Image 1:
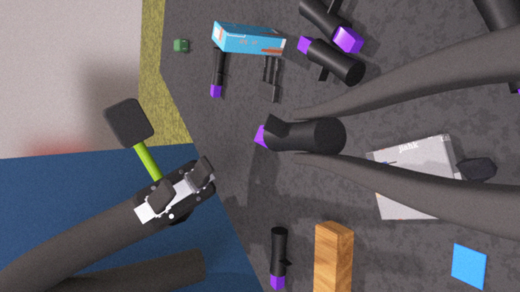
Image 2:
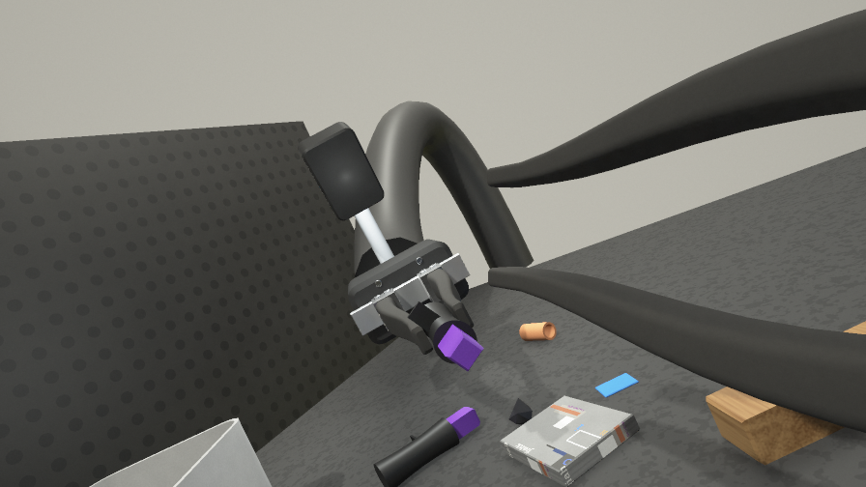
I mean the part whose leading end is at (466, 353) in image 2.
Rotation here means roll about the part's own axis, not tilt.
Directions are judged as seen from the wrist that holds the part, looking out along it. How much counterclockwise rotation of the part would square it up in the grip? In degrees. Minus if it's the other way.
26
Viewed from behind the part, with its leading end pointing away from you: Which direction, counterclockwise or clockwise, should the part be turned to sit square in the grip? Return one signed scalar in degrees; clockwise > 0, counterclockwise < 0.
-26
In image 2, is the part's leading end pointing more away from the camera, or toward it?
Toward
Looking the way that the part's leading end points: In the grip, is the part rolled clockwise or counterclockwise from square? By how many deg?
Clockwise, 26°
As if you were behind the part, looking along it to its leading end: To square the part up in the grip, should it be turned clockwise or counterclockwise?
Counterclockwise
